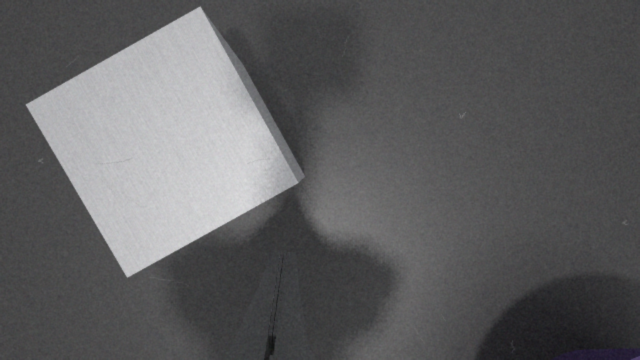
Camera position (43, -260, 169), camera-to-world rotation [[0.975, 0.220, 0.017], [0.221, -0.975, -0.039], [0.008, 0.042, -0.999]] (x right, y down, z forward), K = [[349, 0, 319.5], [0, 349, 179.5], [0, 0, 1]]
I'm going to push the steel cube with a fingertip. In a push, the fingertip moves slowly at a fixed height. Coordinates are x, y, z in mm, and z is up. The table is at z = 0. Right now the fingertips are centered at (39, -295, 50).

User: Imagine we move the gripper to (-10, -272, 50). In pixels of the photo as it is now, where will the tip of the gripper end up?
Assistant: (155, 163)

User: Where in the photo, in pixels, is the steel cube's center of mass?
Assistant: (197, 148)

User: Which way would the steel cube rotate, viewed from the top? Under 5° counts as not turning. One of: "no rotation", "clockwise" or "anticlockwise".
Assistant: clockwise
